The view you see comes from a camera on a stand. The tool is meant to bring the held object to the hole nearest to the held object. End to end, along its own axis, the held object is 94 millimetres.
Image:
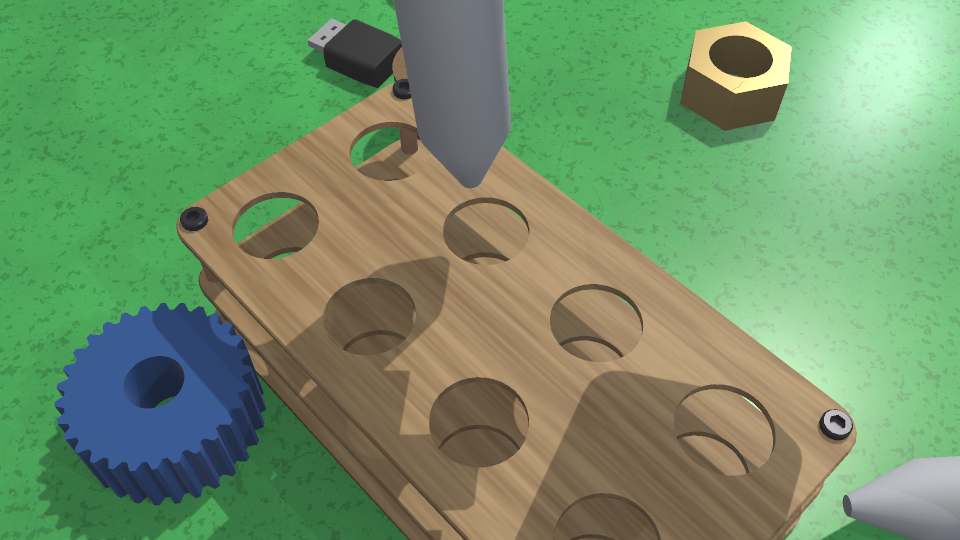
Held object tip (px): [471, 179]
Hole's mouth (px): [486, 230]
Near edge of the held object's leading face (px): [470, 188]
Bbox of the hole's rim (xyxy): [442, 197, 529, 264]
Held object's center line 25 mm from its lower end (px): [461, 101]
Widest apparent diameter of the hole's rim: 86 px
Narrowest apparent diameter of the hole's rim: 67 px
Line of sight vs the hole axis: 39 degrees
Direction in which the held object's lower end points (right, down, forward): [0.07, 0.57, 0.82]
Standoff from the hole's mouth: 19 mm
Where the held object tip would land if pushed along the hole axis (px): [471, 232]
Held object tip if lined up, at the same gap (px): [486, 177]

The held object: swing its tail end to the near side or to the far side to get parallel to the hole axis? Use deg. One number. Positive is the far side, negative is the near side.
+1

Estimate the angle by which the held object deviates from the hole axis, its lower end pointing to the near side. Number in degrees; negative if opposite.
-1

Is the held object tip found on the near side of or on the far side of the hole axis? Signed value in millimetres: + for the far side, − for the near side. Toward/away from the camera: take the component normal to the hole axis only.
-1

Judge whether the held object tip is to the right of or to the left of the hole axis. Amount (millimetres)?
Left, 4 mm

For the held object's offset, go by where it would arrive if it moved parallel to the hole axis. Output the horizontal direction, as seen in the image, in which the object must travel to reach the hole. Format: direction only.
right
